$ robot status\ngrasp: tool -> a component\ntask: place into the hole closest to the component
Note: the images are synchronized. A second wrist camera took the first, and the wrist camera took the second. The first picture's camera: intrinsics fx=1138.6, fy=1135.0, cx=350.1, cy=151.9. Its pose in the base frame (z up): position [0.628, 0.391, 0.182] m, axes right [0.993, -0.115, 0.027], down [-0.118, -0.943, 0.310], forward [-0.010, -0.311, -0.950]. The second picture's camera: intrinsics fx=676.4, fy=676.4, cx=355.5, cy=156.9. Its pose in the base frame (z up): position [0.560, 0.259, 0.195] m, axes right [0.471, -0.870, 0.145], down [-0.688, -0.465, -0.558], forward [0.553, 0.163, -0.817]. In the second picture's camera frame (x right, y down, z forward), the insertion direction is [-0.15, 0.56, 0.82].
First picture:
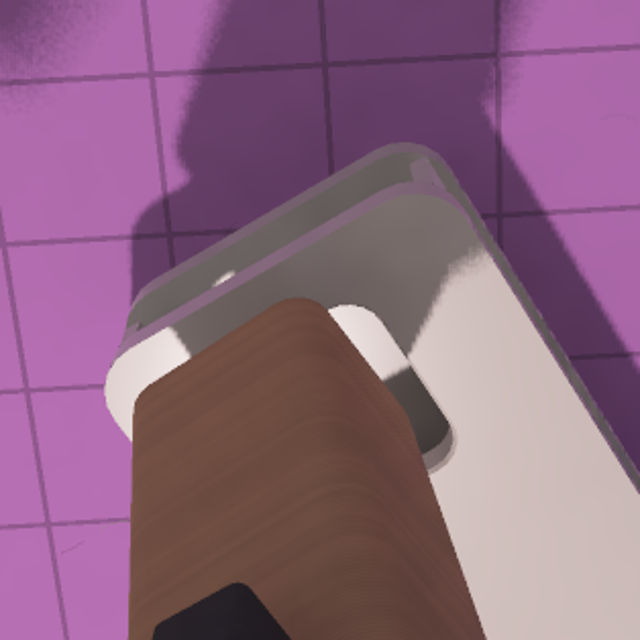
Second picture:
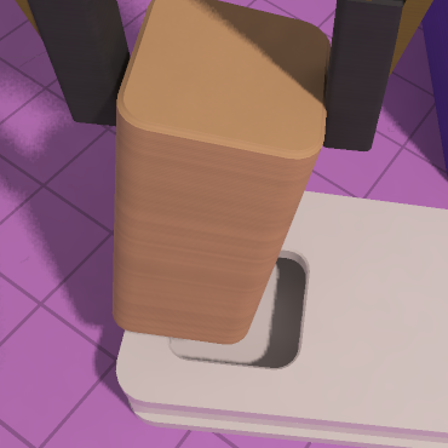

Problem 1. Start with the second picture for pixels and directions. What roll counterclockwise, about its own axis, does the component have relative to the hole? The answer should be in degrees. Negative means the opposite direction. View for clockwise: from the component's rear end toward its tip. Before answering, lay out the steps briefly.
Across its tip, its midline runs from (127, 268) to (250, 287)
Matched to the hole, that would run from (128, 267) to (250, 289)
So it's rolled about 1° counterclockwise
Final answer: 1
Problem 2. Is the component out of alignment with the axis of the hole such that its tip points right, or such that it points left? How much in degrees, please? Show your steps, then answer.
Tip at (190, 278)
50 mm back along its center line: (216, 154)
If it were straight, that would be at (175, 164)
The difference has a component of 41.2 px right
At about 5.59 px/mm, that's 41.2 / 5.59 = 7.4 mm
Its rear end leans asin(7.4 / 50) = 9° that way, so its tip points left
Final answer: 9 deg left
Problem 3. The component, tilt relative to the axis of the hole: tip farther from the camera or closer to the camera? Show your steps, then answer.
Tip at (190, 278)
50 mm back along its center line: (216, 154)
If it were straight, that would be at (175, 164)
The difference has a component of 9.7 px farther from the camera
At about 4.52 px/mm, that's 9.7 / 4.52 = 2.1 mm
Its rear end leans asin(2.1 / 50) = 2° that way, so its tip points closer to the camera
Final answer: closer
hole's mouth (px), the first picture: (326, 423)
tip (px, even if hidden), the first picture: (274, 415)
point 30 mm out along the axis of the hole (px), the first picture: (327, 545)
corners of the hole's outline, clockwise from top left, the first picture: (181, 395), (361, 293), (467, 451), (293, 544)
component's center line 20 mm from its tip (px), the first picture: (289, 508)
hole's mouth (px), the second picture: (241, 300)
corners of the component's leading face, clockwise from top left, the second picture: (141, 216), (257, 236), (243, 344), (112, 326)
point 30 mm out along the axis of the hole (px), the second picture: (242, 249)
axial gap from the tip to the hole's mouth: 13.6 mm
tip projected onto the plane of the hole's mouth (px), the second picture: (193, 300)
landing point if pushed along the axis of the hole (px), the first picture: (277, 368)
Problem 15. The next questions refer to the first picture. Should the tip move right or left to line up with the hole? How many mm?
7.8 mm right
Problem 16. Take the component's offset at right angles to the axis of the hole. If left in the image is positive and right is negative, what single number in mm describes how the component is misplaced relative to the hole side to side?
+7.8 mm
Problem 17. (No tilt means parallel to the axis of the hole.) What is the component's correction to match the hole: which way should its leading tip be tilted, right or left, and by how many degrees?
Right, 8 degrees
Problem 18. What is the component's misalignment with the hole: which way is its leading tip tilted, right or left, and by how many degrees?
Left, 8 degrees
